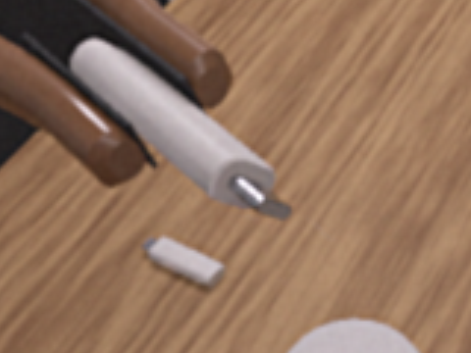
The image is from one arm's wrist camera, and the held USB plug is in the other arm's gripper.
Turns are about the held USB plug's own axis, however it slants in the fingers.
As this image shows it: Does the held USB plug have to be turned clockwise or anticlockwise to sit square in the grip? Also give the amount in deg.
clockwise, 26 degrees
